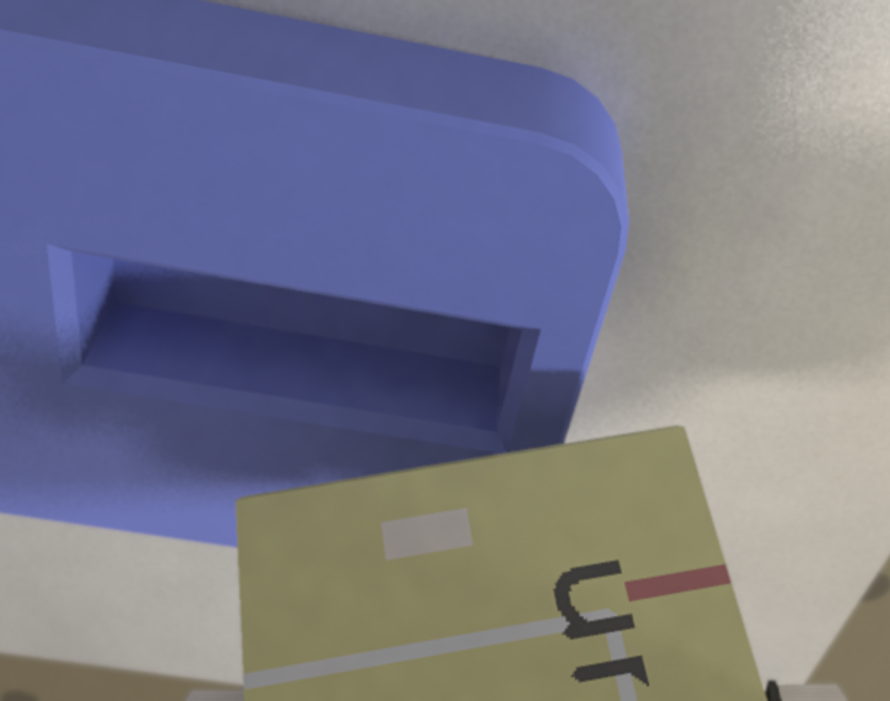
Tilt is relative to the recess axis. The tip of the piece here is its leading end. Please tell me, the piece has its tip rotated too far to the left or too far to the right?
Too far to the left.
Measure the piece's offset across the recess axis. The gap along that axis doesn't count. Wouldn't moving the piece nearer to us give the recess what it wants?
Yes
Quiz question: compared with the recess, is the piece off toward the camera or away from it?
Away from it
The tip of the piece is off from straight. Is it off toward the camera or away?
toward
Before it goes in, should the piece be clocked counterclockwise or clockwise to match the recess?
clockwise
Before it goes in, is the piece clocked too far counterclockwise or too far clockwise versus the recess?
counterclockwise
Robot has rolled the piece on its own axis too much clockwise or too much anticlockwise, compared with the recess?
anticlockwise
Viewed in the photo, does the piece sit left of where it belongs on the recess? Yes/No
No
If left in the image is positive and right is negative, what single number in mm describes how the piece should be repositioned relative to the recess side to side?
+22.2 mm
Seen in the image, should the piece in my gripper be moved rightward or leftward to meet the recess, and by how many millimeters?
Leftward, 22.2 mm
